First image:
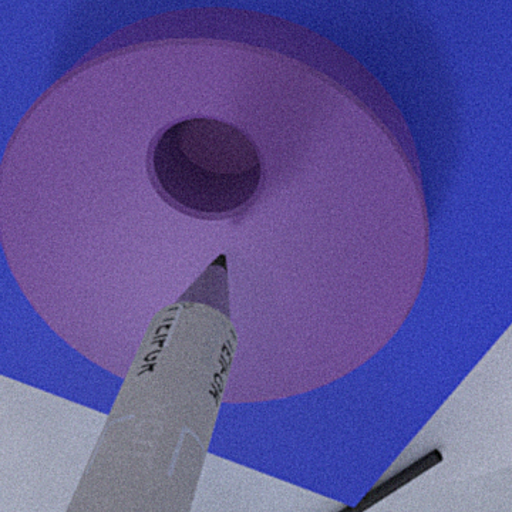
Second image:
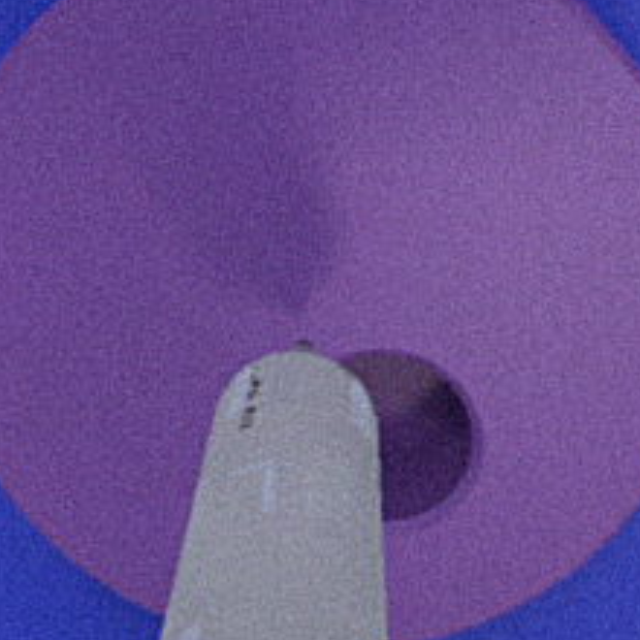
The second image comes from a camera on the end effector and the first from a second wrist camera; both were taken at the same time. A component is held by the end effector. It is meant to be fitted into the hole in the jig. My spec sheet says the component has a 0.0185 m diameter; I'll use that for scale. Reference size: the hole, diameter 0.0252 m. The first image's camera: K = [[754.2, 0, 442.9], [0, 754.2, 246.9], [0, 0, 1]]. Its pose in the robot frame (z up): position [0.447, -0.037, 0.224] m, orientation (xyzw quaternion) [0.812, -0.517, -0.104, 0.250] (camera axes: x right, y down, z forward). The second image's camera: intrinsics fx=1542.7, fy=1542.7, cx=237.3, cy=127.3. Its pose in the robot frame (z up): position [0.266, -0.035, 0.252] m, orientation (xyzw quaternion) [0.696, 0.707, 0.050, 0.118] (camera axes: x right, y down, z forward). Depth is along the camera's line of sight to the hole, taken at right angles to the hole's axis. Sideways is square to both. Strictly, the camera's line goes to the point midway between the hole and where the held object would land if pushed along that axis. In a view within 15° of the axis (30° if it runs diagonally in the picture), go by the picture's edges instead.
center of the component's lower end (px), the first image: (222, 256)
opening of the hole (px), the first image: (206, 169)
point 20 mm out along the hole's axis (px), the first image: (190, 208)
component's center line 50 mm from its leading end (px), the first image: (169, 403)
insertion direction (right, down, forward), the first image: [-0.09, -0.51, 0.85]
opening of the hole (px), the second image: (382, 444)
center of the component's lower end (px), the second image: (303, 346)
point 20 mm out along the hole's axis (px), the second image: (381, 512)
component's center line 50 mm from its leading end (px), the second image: (288, 503)
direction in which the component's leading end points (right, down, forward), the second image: [0.07, -0.18, 0.98]
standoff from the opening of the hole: 0.008 m
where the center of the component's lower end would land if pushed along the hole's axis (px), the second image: (306, 325)
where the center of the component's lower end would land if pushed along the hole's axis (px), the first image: (227, 240)
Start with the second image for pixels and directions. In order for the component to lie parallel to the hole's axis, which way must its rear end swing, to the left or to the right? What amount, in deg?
left, 1 degree
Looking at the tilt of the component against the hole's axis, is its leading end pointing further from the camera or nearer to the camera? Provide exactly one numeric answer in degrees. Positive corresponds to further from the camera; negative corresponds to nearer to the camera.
4
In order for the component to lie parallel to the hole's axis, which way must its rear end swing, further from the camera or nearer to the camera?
further
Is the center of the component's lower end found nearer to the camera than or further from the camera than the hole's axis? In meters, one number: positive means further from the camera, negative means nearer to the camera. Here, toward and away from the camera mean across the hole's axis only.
-0.017
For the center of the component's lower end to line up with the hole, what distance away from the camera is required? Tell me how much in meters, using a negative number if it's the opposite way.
0.017
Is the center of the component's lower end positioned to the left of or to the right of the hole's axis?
left
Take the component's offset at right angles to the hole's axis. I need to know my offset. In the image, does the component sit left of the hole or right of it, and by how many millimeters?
Left of it, 12 mm
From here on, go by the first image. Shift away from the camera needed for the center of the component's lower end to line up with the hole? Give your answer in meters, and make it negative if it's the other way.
-0.017
